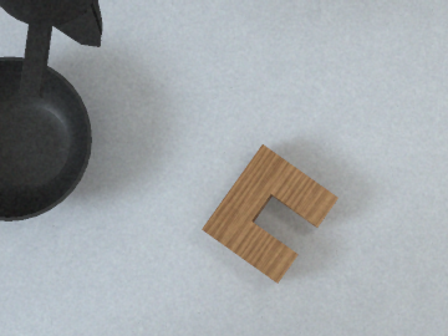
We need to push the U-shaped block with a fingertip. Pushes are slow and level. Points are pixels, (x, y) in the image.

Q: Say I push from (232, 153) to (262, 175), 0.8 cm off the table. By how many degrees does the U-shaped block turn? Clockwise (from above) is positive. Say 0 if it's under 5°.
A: 18
